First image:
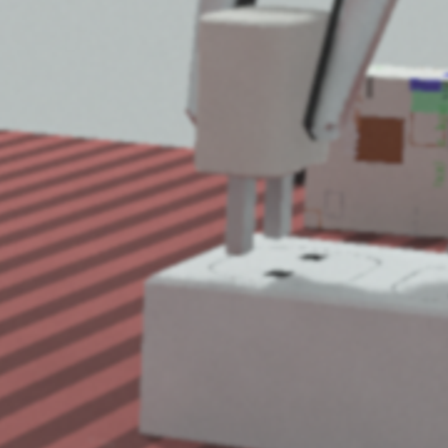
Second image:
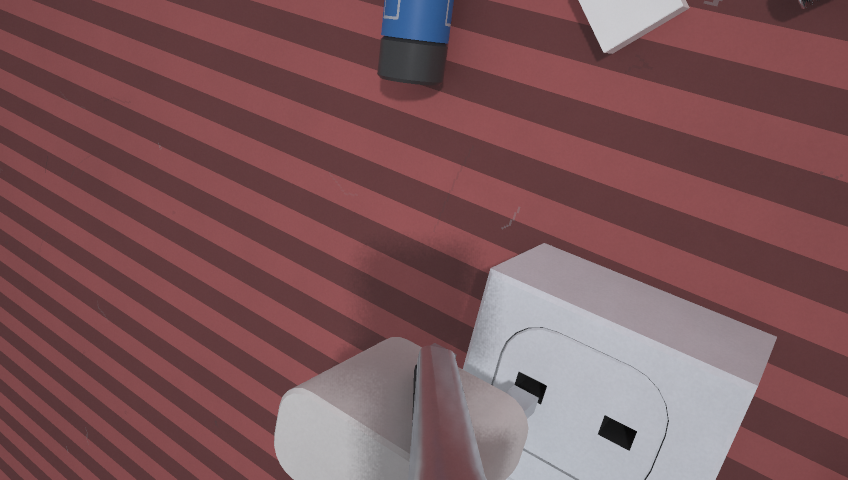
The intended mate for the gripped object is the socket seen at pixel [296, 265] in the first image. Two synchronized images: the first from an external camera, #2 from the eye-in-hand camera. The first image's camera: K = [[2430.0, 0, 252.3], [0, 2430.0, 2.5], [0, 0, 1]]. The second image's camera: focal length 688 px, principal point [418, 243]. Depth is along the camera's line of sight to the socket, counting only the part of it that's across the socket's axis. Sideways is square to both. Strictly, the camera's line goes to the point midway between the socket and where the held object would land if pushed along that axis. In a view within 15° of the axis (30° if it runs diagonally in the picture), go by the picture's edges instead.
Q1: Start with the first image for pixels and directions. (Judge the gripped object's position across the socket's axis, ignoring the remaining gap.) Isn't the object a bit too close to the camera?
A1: Yes
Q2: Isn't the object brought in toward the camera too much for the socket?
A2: Yes
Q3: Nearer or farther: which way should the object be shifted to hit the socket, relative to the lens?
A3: Farther
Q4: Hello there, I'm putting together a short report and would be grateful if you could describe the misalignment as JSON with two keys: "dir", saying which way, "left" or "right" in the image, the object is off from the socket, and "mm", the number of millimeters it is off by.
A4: {"dir": "left", "mm": 8.4}
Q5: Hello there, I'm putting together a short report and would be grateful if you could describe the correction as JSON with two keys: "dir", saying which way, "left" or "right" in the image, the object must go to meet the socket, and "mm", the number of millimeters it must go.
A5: {"dir": "right", "mm": 8.4}
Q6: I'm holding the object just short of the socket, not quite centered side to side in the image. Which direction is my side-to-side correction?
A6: Rightward.
